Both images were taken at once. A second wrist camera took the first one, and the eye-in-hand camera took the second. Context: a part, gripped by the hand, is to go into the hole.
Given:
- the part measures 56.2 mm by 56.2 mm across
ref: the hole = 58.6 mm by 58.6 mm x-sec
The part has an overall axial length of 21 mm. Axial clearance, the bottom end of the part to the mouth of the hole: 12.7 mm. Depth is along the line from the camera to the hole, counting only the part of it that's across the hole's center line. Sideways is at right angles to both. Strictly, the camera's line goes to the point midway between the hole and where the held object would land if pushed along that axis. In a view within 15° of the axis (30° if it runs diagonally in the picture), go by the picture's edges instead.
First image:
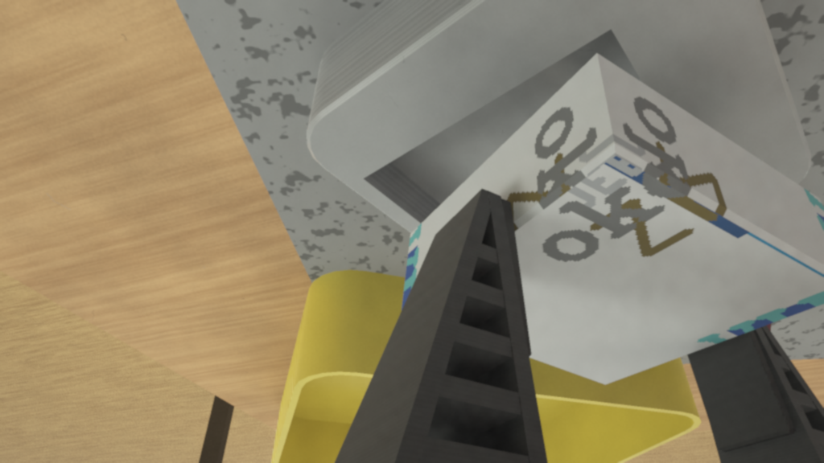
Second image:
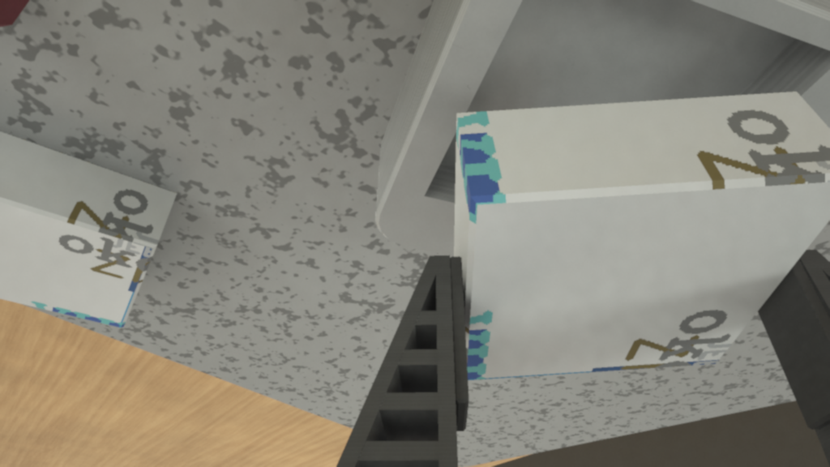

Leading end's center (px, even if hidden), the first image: [595, 214]
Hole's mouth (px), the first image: [542, 191]
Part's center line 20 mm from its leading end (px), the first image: [608, 298]
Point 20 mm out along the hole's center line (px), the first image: [555, 262]
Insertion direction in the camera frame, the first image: [0.01, -0.79, 0.62]
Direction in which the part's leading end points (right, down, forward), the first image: [0.09, -0.80, 0.60]
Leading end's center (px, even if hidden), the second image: [590, 215]
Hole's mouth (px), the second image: [605, 135]
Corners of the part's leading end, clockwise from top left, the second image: [461, 114], [785, 93], [679, 284], [456, 299]
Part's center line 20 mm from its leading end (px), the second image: [620, 295]
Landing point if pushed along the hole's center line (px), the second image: [579, 170]
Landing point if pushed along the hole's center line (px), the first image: [584, 170]
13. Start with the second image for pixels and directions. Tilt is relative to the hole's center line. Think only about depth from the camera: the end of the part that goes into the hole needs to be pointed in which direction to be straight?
Toward the camera
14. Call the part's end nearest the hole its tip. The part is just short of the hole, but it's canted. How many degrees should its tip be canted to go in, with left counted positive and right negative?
-5°
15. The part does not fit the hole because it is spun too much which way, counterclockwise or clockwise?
counterclockwise
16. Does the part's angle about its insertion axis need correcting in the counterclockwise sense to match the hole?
No.
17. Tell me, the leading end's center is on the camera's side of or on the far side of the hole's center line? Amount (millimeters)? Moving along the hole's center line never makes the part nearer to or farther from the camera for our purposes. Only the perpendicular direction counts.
Far side, 8.1 mm
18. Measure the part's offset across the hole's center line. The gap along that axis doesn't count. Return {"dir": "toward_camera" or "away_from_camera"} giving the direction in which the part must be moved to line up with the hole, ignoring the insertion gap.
{"dir": "toward_camera"}
